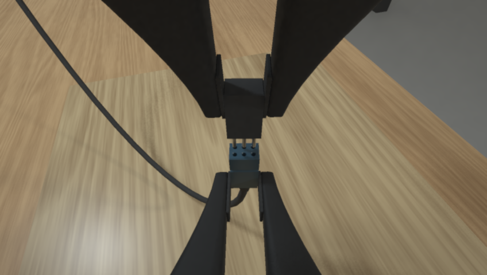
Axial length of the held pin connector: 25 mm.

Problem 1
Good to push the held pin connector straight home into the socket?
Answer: Yes. It's lined up and straight, so slide it straight in.
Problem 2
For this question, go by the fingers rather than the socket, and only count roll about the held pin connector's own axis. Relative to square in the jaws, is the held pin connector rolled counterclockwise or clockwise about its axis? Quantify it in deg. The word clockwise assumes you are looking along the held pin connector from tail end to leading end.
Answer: 0 degrees
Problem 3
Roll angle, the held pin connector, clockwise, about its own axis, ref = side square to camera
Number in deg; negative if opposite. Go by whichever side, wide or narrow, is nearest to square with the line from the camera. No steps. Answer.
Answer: 0
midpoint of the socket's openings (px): (244, 150)
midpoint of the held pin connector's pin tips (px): (244, 142)
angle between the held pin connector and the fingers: 14 degrees
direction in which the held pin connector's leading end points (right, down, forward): [0.00, 0.65, 0.76]
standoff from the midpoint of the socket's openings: 5 mm
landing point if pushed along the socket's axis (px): (244, 150)
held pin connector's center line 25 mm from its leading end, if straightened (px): (243, 87)
